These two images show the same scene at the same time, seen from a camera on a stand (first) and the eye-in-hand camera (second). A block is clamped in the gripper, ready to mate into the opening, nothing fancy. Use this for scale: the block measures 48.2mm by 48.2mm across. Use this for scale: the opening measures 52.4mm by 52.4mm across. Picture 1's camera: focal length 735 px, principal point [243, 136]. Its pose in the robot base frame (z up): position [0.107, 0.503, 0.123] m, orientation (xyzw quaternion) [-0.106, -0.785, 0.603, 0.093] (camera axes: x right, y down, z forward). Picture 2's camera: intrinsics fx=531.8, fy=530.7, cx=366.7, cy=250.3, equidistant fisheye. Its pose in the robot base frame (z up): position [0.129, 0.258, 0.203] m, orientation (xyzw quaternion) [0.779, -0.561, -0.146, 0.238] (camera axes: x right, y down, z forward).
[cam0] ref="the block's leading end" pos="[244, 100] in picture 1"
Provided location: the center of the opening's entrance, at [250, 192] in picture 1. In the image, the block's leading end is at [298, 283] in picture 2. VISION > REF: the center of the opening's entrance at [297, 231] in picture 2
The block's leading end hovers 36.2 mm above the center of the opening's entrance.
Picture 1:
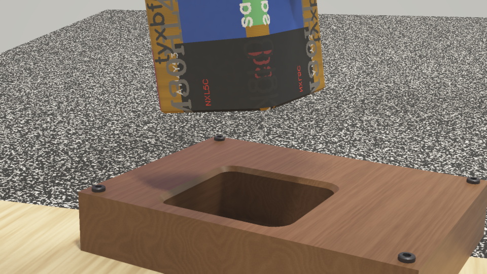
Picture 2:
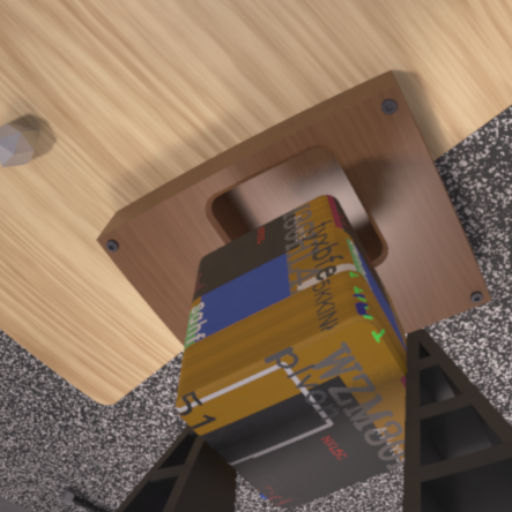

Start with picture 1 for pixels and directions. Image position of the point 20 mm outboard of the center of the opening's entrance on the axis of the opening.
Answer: [251, 143]

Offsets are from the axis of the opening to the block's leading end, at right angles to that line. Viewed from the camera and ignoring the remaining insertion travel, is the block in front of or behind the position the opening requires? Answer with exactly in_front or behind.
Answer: behind

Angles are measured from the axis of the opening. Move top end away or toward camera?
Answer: toward

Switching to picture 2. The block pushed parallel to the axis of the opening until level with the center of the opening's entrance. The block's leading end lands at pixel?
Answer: [304, 227]

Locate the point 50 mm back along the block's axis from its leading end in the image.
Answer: [312, 390]

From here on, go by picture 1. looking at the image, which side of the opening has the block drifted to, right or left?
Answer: left

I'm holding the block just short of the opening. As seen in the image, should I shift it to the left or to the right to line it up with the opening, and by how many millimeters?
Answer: To the right, 3.0 mm

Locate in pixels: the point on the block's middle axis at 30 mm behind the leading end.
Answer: [235, 21]

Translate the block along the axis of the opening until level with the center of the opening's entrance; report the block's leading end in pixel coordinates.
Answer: [243, 191]

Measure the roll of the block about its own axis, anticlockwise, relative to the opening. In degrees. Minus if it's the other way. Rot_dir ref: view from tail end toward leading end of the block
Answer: -1

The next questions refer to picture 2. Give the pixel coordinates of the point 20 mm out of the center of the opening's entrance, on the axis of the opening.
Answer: [293, 260]

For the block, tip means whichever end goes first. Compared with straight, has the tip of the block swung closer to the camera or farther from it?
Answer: farther

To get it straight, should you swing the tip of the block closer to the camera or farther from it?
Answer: closer

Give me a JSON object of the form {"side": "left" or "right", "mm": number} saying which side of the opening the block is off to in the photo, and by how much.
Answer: {"side": "right", "mm": 2.6}

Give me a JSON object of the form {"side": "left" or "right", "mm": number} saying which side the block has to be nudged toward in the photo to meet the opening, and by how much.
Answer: {"side": "left", "mm": 2.6}
